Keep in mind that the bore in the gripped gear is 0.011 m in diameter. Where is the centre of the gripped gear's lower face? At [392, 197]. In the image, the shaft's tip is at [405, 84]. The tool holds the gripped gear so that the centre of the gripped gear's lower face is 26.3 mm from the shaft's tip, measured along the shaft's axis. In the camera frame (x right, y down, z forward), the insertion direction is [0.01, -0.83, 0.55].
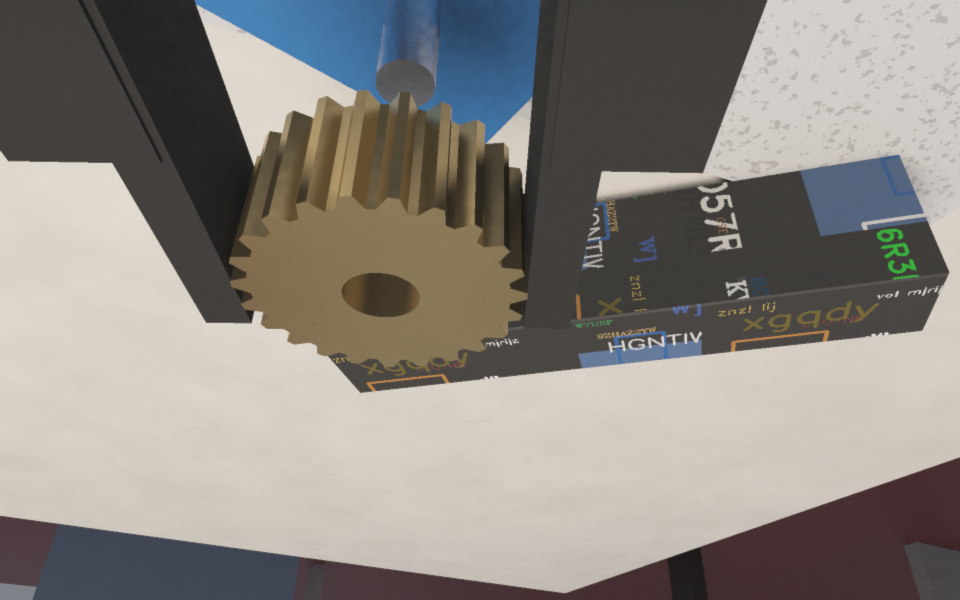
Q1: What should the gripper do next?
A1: It's lined up and straight, so guide it straight on.
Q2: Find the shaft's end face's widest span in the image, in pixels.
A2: 60 px
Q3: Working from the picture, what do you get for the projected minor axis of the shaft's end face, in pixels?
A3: 48 px
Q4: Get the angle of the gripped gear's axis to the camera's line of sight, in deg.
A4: 48°
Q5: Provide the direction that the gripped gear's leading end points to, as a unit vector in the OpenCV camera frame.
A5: [0.01, -0.83, 0.55]
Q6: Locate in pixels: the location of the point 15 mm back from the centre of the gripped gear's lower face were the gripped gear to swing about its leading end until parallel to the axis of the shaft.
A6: [383, 275]
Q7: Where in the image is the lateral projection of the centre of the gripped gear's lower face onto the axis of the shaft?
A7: [392, 197]
